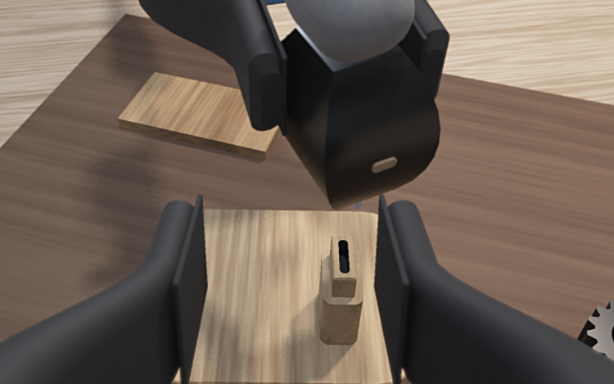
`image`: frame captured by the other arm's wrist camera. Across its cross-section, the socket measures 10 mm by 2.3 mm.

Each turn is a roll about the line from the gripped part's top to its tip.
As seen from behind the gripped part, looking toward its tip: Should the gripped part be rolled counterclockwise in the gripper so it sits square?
no
